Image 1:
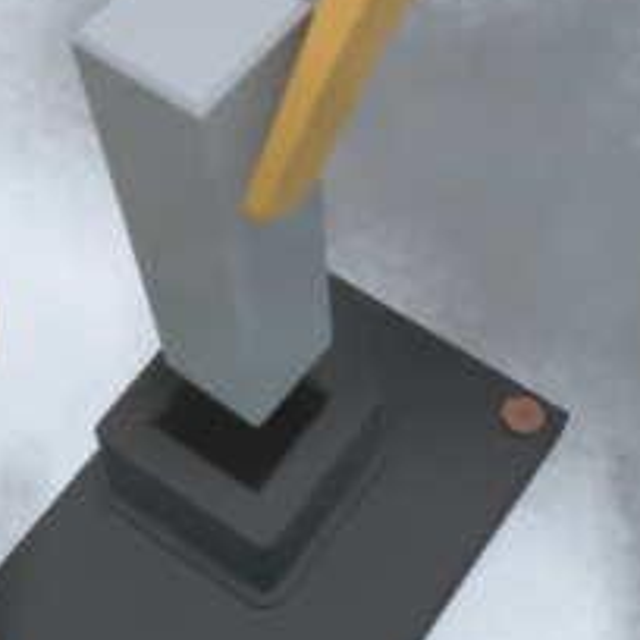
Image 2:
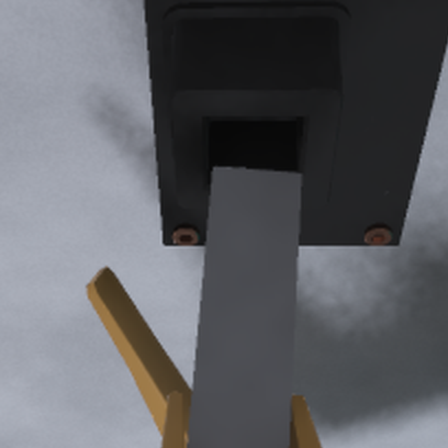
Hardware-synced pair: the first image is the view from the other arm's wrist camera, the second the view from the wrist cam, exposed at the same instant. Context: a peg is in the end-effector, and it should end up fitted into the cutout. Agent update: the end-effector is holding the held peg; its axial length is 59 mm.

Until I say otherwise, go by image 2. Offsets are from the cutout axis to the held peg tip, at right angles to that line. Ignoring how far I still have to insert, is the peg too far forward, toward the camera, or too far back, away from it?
It's too far forward.

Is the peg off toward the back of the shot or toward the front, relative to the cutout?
Toward the front

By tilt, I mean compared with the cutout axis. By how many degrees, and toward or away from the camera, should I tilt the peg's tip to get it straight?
2 degrees, away from the camera.

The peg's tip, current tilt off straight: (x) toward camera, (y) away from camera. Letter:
x

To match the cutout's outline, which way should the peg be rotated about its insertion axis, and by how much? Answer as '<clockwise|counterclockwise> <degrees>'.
counterclockwise 3

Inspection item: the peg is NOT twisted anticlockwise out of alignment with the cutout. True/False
True

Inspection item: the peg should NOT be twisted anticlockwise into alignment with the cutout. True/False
False

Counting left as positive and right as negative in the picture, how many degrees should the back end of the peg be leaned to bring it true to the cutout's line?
-3°

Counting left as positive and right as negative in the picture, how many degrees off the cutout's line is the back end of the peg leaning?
3°

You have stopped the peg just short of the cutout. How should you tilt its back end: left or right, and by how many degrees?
Right, 3°
